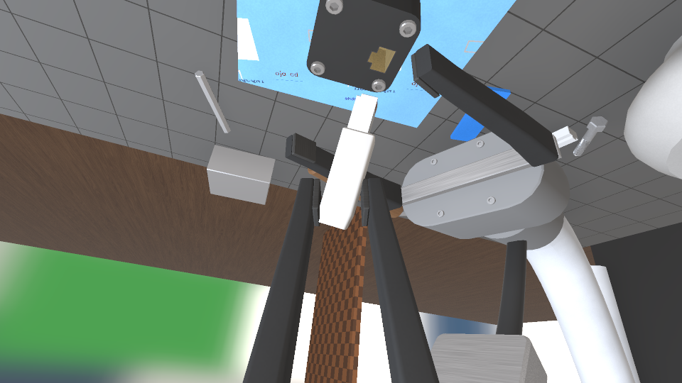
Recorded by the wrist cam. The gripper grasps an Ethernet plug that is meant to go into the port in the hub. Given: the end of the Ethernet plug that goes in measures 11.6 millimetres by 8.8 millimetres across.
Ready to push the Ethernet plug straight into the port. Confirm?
No. Swing the Ethernet plug's rear end 12° right and 24° towards the camera, pivoting on its tip. Roll it 16° clockwise, as seen from its rear end. Shift the Ethernet plug 4.1 mm right and 2.9 mm towards the camera. Then slide it straight in.
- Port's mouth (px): [382, 60]
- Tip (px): [369, 100]
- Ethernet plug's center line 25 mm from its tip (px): [353, 158]
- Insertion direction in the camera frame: [0.10, -0.88, 0.46]
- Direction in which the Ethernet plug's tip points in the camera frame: [0.28, -0.96, 0.04]
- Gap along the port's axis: 20.5 mm
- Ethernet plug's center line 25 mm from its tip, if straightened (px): [366, 150]
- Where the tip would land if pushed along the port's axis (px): [372, 65]
